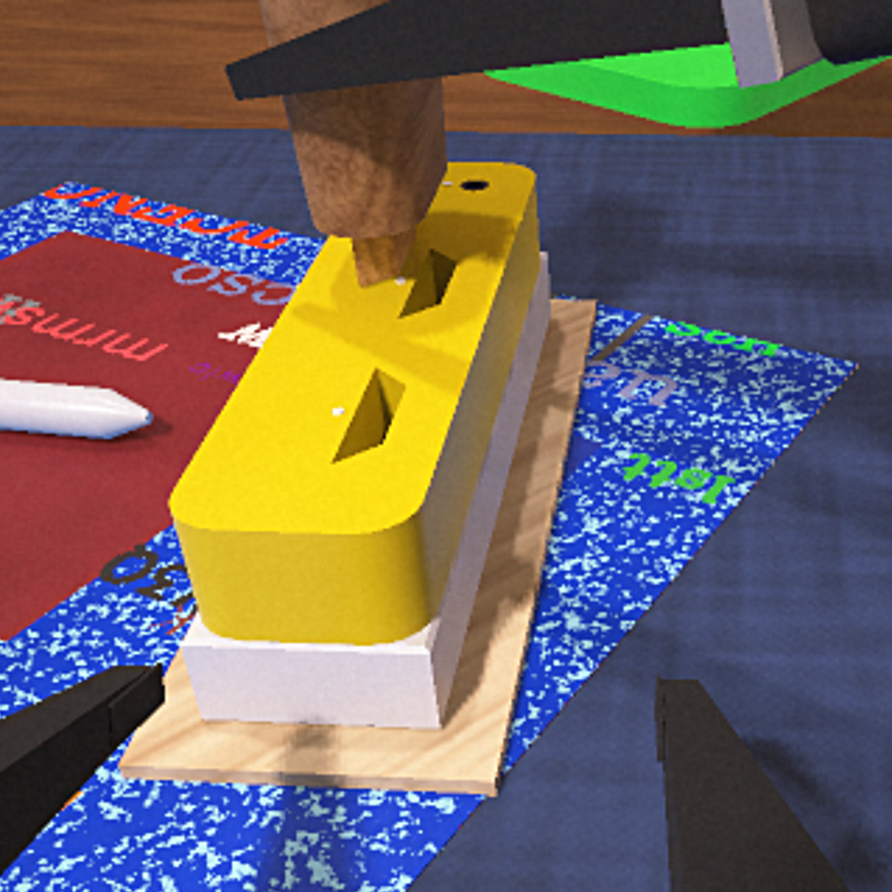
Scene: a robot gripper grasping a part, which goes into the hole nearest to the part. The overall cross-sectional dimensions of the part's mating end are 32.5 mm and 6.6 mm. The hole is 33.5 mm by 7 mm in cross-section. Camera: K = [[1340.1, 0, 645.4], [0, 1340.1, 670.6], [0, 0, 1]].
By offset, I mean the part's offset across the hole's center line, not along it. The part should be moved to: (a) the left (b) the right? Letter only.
b
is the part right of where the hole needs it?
no
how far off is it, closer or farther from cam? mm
farther, 13.5 mm
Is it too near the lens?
No
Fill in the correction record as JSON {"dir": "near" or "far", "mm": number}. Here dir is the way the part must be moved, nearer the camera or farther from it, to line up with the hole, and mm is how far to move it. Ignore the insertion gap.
{"dir": "near", "mm": 13.5}
